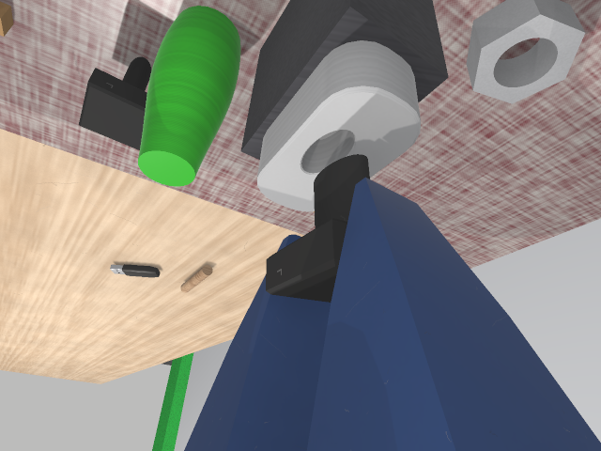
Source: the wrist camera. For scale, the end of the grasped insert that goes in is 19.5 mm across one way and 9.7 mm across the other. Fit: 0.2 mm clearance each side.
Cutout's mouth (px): [326, 154]
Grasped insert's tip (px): [339, 173]
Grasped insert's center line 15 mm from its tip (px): [342, 226]
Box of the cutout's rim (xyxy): [301, 130, 354, 173]
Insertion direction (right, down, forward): [0.06, -0.86, 0.51]
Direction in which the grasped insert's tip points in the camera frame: [-0.01, -0.91, 0.41]
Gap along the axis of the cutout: 6.1 mm
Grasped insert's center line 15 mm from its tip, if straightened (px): [338, 222]
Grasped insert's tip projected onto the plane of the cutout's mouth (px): [339, 155]

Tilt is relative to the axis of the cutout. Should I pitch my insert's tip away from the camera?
Yes.

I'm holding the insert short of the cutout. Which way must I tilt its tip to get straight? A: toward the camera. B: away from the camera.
B

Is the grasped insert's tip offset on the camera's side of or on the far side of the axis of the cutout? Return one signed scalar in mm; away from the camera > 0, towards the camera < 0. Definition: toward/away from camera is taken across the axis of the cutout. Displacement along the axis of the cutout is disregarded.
0.6

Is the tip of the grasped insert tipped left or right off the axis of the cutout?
Left

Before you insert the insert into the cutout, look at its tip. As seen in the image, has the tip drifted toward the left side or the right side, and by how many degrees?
The left side, 4 degrees
